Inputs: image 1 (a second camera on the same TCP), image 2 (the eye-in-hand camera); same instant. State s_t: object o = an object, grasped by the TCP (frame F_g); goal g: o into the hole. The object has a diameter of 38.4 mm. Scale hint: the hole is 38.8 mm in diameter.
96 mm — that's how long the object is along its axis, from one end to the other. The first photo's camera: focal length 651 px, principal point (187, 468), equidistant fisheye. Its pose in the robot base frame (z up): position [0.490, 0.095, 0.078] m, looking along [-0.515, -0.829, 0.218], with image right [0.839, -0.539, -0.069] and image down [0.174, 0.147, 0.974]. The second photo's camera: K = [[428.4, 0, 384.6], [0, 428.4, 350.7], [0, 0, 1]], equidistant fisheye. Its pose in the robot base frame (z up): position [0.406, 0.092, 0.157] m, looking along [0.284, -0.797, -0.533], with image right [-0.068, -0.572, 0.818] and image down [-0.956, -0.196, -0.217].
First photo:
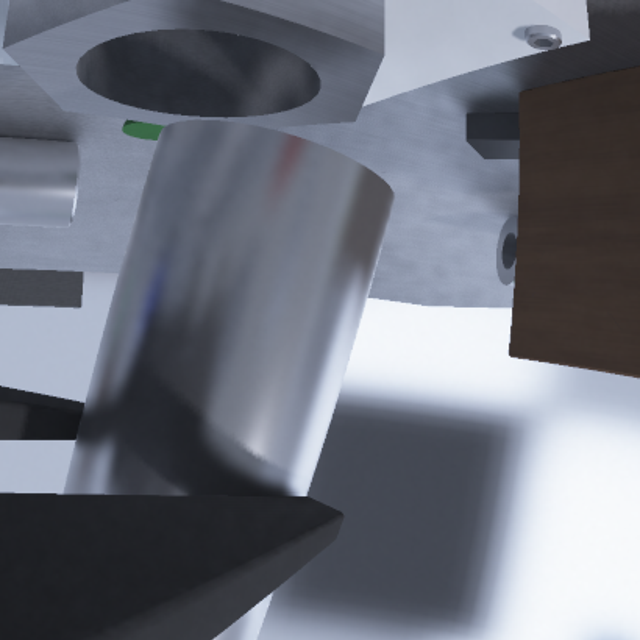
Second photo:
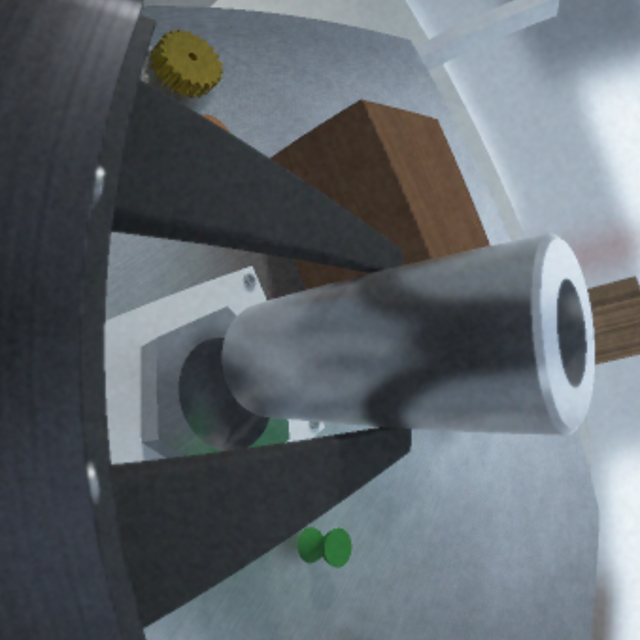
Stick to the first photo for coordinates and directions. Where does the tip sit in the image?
(276, 167)
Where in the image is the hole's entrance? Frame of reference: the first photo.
(198, 80)
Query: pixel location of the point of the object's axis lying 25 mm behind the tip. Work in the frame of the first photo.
(234, 315)
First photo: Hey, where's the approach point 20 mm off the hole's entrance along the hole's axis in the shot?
(189, 197)
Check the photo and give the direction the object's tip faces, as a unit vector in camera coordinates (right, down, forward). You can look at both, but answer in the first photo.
[0.27, -0.94, -0.22]
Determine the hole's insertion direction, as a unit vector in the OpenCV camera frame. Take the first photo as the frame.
[0.07, -0.97, -0.22]
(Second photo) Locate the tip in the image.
(272, 359)
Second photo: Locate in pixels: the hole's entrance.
(228, 393)
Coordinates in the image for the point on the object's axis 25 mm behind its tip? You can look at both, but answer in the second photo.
(321, 355)
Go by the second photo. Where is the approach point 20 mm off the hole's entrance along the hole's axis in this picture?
(265, 383)
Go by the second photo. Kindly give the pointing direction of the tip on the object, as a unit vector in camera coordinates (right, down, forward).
[-0.76, 0.06, 0.65]
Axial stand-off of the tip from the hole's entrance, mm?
14 mm
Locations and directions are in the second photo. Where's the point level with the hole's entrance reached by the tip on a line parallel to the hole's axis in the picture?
(248, 367)
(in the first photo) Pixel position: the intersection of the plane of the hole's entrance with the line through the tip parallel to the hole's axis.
(281, 90)
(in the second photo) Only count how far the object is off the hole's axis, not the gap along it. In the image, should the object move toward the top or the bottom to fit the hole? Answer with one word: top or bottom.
bottom
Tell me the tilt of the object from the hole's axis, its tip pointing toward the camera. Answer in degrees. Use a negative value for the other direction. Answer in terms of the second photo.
-9
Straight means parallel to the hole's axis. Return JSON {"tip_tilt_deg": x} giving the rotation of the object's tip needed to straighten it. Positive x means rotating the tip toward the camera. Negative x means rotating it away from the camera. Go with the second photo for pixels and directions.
{"tip_tilt_deg": 9}
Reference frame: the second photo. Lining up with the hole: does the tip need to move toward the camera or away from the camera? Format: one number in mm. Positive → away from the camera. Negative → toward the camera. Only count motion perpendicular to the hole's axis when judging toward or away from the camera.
-12
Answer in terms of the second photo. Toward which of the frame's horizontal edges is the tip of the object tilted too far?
Toward the top edge
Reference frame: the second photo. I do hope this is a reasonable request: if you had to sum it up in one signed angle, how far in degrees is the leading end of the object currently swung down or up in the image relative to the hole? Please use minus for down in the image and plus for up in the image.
+7°
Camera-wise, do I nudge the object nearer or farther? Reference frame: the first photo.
nearer
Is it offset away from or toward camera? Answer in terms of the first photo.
Away
